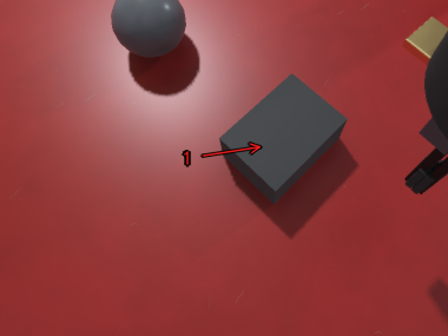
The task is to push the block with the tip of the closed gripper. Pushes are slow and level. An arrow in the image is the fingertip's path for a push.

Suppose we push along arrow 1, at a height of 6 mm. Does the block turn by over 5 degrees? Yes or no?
No
